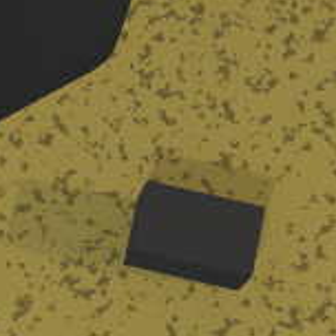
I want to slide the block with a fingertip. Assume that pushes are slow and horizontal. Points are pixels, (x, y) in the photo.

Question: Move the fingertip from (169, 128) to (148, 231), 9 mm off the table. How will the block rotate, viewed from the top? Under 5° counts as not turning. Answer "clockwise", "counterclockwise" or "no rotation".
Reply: counterclockwise
